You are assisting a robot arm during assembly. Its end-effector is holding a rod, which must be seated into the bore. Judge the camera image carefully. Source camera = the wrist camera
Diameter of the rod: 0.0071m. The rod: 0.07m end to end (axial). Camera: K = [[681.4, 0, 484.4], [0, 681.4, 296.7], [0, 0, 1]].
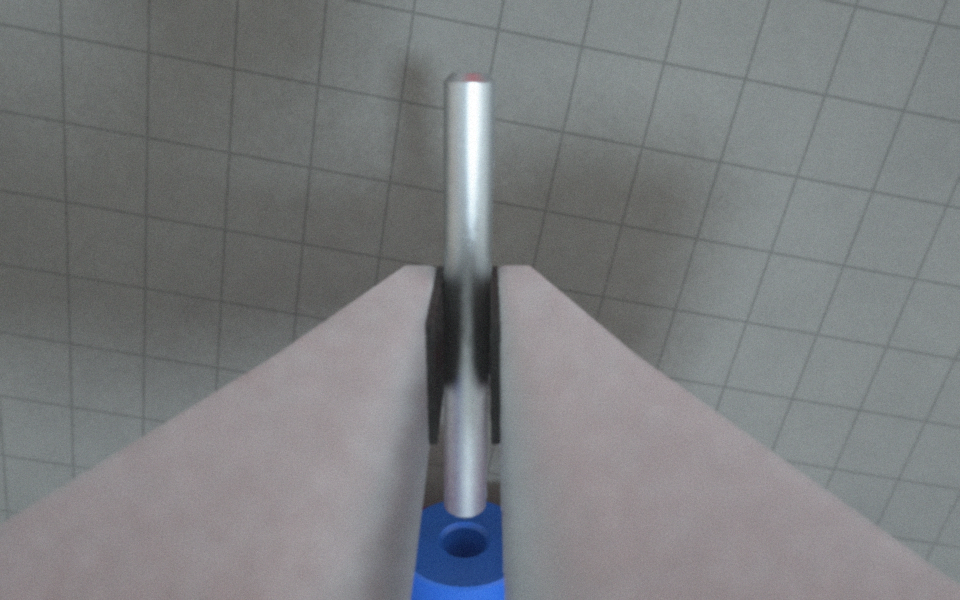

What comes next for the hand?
It's lined up and straight, so guide it straight in.

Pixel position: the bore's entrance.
[464, 539]

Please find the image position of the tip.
[465, 508]

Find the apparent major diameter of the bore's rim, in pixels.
44 px

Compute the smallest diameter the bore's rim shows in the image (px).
30 px

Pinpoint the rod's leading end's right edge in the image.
[479, 509]

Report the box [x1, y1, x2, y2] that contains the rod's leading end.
[450, 500, 479, 518]

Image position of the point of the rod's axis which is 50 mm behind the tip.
[468, 220]

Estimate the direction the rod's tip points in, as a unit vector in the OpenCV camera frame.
[-0.02, 0.94, 0.35]

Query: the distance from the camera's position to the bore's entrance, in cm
12.5 cm

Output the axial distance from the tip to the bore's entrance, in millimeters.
6.3 mm

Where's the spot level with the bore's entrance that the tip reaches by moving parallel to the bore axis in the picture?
[464, 539]

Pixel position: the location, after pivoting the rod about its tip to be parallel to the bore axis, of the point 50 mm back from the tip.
[467, 220]

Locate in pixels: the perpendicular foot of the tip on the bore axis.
[465, 508]

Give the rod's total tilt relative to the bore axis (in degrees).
0°
